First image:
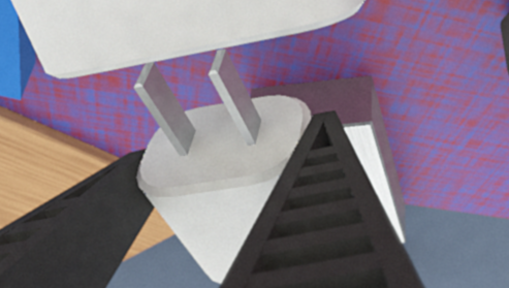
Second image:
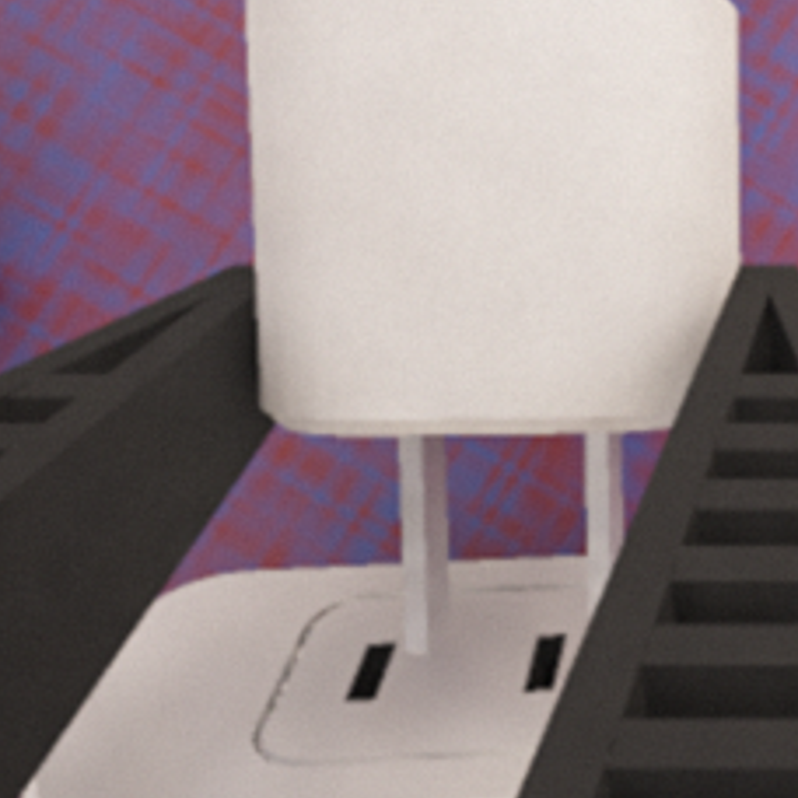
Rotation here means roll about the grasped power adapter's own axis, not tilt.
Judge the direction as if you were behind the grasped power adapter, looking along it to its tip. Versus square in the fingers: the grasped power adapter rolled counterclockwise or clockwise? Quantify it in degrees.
counterclockwise, 4°
